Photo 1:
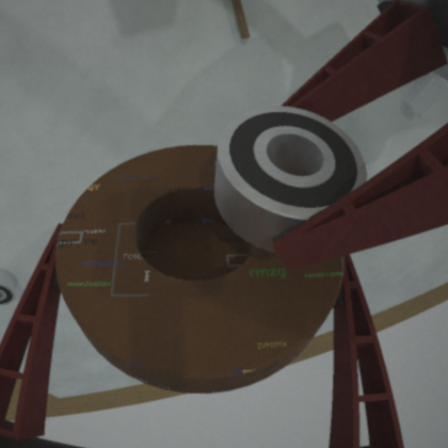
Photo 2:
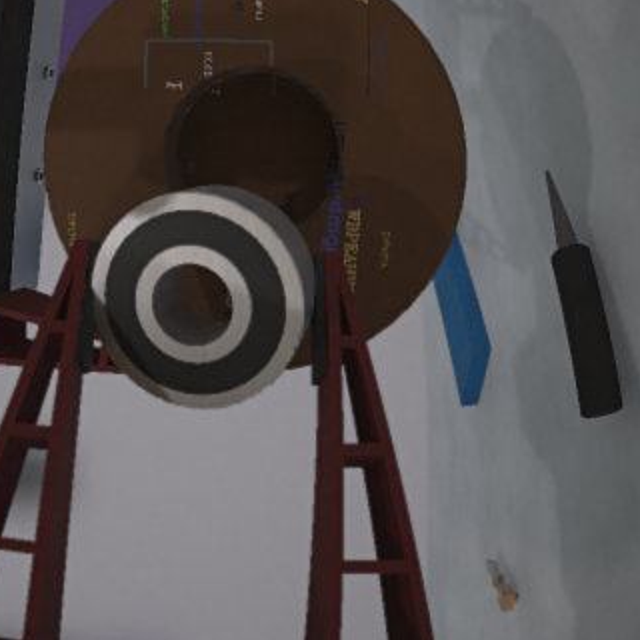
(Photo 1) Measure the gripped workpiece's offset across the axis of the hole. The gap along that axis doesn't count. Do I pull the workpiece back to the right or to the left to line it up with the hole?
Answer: left

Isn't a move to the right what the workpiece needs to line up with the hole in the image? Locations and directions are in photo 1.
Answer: No

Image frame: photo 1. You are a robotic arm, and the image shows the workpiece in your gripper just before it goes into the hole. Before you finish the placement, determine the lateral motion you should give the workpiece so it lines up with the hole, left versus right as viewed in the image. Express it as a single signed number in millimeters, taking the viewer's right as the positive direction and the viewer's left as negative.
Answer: -26.0 mm

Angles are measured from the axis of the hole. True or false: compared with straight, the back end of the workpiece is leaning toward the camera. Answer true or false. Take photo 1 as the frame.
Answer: true

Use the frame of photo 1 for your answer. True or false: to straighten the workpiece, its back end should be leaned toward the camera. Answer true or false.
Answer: false

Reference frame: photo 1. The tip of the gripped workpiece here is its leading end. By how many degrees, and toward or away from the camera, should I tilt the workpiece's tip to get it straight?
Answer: 8.2 degrees, toward the camera.

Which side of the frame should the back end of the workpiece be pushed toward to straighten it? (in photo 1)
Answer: Left
